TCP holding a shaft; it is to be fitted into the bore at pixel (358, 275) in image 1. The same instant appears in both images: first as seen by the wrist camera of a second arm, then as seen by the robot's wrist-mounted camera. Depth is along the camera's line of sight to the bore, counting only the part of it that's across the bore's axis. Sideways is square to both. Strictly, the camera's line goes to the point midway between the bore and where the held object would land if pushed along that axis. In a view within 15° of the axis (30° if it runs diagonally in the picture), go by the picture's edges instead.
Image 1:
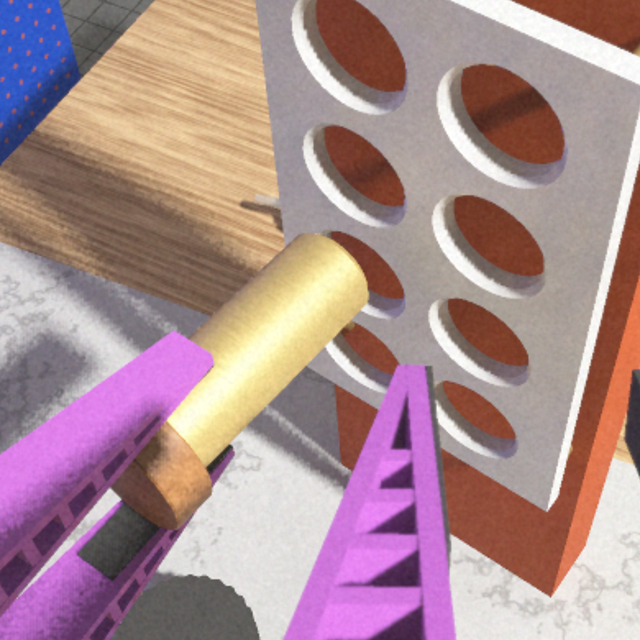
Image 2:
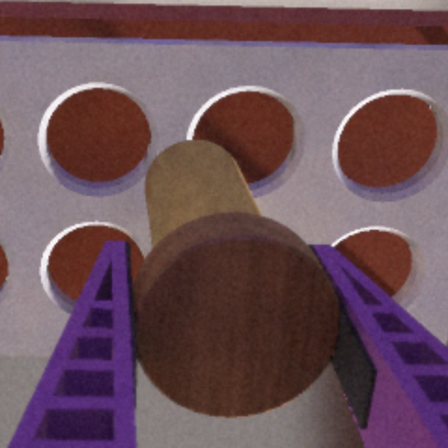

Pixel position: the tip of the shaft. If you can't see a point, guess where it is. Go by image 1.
(335, 266)
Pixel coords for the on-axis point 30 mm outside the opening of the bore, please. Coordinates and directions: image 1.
(283, 356)
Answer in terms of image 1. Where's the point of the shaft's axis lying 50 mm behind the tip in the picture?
(182, 415)
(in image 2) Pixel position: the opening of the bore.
(98, 141)
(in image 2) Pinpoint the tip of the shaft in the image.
(192, 183)
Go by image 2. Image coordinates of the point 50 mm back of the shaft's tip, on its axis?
(221, 280)
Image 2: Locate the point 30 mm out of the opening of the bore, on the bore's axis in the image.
(96, 188)
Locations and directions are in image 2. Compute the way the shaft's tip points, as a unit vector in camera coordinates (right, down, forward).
[-0.01, -0.37, 0.93]
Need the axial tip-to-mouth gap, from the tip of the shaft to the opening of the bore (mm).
14 mm
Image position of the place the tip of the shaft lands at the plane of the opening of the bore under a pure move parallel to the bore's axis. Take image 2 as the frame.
(186, 162)
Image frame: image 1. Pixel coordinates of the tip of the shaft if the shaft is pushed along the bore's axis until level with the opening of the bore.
(372, 227)
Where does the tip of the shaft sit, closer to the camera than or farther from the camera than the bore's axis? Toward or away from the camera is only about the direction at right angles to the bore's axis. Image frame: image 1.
Closer
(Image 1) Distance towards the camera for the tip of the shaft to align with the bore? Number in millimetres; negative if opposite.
-22
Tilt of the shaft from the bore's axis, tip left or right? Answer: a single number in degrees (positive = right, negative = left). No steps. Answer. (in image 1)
2
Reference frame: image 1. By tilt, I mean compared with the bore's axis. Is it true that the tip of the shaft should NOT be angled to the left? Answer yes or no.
no
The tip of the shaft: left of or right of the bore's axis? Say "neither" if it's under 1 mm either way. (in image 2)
Right
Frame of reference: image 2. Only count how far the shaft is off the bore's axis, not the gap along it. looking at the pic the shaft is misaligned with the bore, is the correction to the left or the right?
to the left
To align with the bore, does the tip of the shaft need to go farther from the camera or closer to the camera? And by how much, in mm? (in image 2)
Closer, 8 mm
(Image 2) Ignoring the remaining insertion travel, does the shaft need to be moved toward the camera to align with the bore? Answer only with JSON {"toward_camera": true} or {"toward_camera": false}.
{"toward_camera": true}
